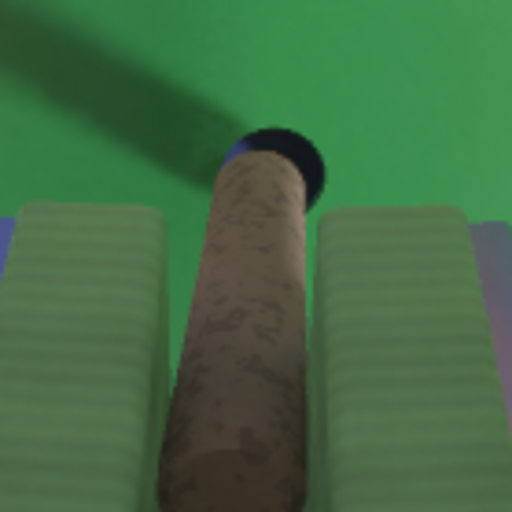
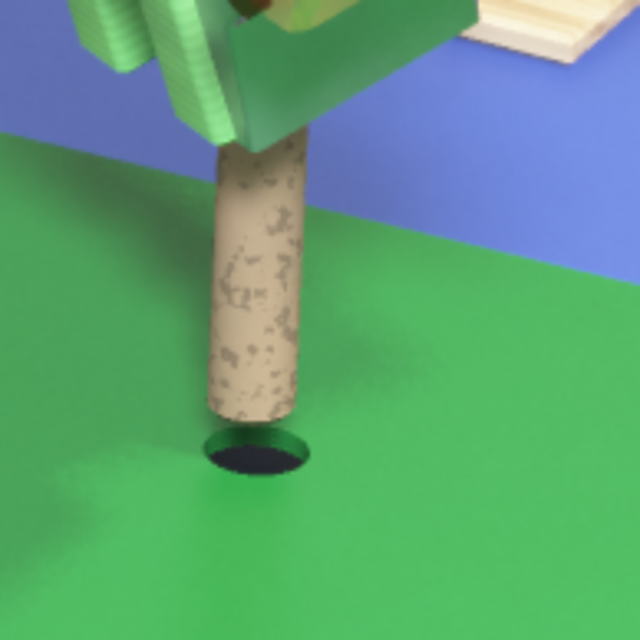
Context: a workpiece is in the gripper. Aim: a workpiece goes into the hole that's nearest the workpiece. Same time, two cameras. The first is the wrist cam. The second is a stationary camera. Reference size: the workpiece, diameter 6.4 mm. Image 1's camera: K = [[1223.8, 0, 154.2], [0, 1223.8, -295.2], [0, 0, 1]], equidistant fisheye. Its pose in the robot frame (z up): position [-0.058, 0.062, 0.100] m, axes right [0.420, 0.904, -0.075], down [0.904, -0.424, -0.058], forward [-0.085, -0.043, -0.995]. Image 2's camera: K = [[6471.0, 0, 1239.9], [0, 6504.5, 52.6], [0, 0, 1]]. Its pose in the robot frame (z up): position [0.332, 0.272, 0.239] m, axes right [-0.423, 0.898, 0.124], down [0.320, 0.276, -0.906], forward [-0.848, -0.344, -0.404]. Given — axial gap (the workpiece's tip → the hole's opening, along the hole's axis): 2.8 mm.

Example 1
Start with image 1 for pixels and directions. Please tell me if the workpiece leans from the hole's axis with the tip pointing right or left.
Right
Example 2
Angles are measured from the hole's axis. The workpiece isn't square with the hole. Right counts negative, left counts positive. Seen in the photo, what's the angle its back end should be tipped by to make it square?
-2°
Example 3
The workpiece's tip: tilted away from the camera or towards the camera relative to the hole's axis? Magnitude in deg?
0°
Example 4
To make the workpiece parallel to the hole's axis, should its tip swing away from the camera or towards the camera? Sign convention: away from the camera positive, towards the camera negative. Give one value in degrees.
0
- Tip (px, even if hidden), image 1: x=259, y=189
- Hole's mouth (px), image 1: x=273, y=176
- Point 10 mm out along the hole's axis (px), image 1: x=276, y=224
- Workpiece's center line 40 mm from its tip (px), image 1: x=230, y=495
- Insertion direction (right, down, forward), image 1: [0.08, 0.06, 1.00]
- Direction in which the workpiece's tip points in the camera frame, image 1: [0.11, 0.05, 0.99]
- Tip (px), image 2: x=250, y=410
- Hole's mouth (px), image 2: x=256, y=450
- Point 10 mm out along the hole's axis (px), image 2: x=265, y=328
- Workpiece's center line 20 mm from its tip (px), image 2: x=261, y=160
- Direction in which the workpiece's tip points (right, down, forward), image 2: [-0.10, 0.92, 0.38]
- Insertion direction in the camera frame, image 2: [-0.12, 0.91, 0.40]
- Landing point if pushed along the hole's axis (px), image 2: x=248, y=444
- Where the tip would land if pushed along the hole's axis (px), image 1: x=259, y=177
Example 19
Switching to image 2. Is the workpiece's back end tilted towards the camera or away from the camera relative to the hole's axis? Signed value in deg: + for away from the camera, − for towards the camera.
1
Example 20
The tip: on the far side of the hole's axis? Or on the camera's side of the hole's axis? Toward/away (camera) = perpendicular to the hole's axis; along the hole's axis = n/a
Far side
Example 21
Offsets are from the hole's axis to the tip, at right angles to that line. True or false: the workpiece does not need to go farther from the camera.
True
